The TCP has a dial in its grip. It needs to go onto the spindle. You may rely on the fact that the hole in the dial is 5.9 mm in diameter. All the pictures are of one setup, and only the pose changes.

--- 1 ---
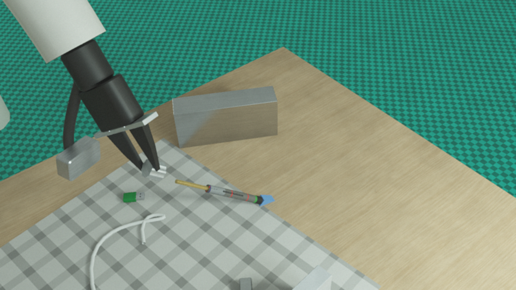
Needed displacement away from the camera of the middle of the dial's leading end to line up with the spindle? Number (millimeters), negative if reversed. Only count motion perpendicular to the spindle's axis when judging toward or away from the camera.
-6.6

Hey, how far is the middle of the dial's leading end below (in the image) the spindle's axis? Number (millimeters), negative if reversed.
-7.4
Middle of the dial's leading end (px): [160, 171]
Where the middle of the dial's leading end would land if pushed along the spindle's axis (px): [174, 174]

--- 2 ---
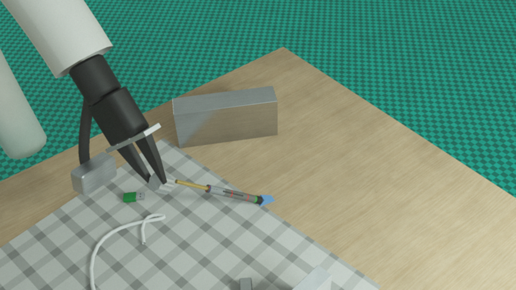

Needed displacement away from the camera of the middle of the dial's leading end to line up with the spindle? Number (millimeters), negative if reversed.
2.4

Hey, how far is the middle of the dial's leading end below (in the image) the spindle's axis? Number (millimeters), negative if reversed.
7.1
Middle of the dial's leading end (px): [167, 185]
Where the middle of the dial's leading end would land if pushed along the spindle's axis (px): [175, 187]
